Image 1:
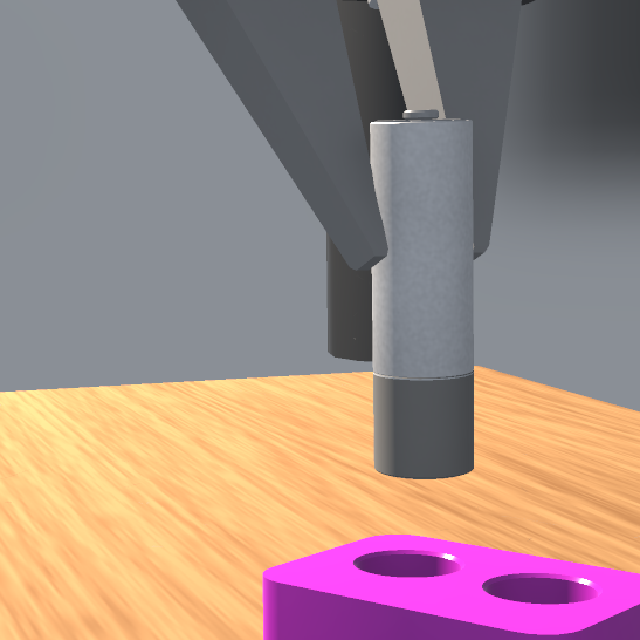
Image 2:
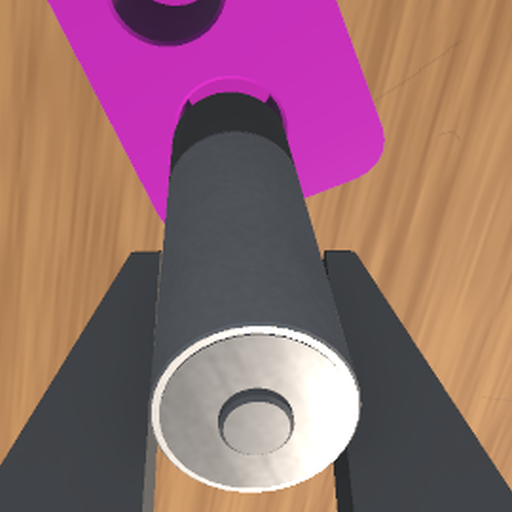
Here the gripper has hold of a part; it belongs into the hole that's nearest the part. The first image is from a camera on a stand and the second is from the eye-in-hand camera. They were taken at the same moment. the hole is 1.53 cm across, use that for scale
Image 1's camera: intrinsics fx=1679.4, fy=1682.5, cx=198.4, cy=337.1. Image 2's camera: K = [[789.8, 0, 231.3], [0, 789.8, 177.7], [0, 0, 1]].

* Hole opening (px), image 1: [408, 563]
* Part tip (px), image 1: [423, 469]
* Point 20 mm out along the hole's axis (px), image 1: [408, 428]
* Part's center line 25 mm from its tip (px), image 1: [422, 297]
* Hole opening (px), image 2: [230, 130]
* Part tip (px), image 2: [229, 145]
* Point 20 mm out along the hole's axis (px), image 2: [233, 189]
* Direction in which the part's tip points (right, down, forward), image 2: [-0.04, -0.40, 0.92]
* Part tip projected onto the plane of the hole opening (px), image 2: [227, 107]
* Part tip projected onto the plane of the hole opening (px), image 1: [424, 568]

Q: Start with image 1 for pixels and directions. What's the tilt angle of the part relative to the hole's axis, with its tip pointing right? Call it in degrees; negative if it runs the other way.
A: 0.4

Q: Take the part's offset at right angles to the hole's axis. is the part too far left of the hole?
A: no

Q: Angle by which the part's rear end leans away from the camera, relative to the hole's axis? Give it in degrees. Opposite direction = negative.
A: -1.2

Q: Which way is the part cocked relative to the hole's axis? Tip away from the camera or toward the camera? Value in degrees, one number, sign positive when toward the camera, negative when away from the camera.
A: -1.2

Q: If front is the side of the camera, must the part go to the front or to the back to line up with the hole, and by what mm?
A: To the back, 3 mm.

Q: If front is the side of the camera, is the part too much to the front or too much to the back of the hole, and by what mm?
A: Too much to the front, 3 mm.
